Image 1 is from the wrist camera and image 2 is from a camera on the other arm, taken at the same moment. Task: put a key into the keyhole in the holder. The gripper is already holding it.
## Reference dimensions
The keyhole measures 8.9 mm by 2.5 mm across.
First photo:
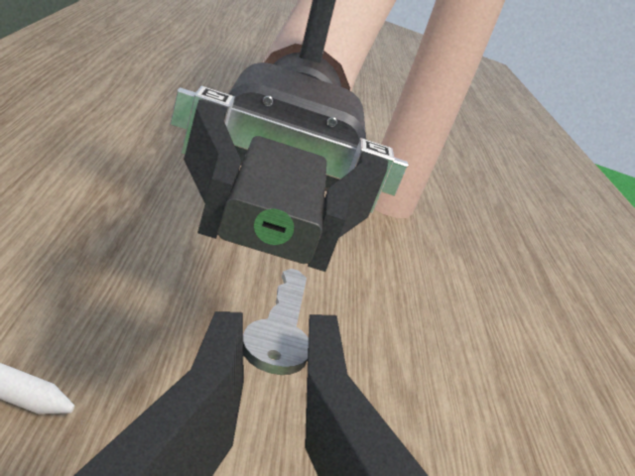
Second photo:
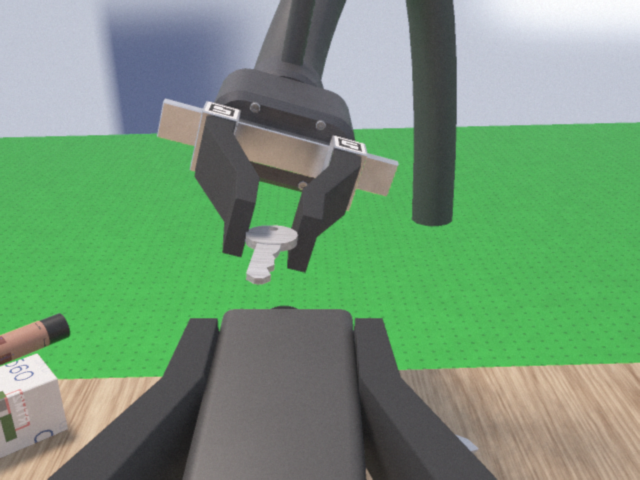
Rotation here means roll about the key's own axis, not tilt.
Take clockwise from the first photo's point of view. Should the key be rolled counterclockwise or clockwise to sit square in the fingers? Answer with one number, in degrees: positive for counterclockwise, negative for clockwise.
+13

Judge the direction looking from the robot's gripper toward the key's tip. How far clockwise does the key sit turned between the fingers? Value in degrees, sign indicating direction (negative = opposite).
+13
